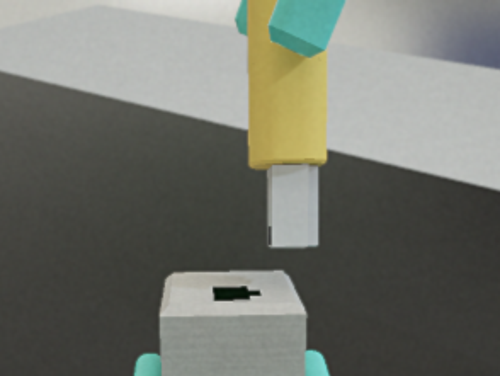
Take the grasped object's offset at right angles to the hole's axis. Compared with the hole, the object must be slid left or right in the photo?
Left
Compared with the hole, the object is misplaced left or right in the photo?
Right
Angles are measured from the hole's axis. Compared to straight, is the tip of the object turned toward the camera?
Yes
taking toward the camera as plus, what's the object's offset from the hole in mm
-6.5 mm
